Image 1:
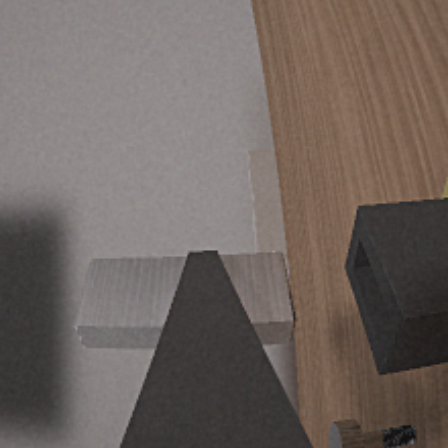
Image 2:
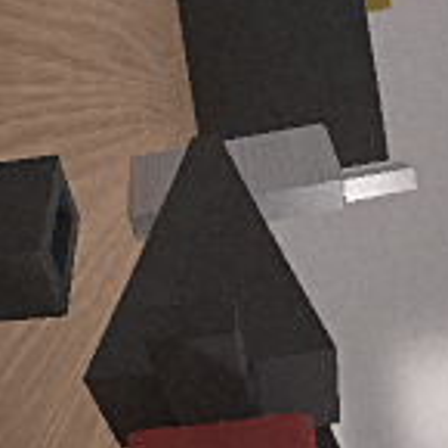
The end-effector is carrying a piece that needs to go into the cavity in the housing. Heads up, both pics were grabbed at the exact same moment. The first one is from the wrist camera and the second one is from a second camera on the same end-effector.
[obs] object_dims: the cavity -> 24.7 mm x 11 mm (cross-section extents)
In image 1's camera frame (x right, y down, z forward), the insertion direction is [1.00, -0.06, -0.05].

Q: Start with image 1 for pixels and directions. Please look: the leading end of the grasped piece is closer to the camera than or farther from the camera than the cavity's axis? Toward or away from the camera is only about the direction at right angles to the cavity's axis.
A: farther
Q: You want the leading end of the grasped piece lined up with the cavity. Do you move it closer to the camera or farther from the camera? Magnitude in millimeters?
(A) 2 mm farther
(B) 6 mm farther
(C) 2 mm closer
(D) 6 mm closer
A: D
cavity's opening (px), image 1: (369, 288)
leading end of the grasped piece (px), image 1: (288, 295)
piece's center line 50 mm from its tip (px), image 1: (91, 301)
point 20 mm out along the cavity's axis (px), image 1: (290, 296)
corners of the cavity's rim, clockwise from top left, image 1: (359, 238), (389, 314), (377, 342), (352, 267)
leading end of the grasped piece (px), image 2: (132, 199)
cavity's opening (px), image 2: (62, 232)
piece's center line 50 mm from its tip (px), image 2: (328, 164)
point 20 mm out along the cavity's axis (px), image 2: (138, 222)
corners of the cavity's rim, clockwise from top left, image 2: (61, 185), (72, 215), (63, 282), (49, 251)
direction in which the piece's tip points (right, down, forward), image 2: [-0.98, 0.17, -0.03]
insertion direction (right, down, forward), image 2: [-0.99, 0.16, -0.01]
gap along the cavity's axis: 19 mm
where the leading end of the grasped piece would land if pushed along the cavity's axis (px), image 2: (58, 209)
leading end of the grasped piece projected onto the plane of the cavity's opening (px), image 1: (361, 288)
